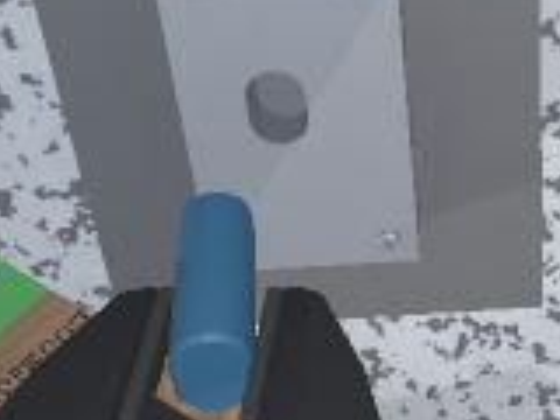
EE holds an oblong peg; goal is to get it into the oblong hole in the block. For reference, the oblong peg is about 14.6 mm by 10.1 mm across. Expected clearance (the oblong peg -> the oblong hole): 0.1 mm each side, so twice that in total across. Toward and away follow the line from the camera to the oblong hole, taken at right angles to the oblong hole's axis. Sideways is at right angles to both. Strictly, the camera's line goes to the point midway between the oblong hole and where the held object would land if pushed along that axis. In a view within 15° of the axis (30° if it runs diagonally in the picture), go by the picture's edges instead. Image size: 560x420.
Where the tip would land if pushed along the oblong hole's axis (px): [254, 108]
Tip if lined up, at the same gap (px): [246, 225]

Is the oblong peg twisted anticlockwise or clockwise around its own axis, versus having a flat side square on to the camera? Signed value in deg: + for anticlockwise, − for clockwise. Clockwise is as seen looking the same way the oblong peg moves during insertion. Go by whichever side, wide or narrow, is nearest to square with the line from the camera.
10
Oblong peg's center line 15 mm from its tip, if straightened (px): [198, 292]

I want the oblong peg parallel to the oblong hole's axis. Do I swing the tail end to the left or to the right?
Left
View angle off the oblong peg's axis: 42°

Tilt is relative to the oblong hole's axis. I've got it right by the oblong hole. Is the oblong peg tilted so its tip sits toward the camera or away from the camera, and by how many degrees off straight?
Tip toward the camera, 3°
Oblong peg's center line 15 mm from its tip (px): [215, 300]
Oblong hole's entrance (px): [277, 108]
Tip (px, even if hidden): [218, 226]
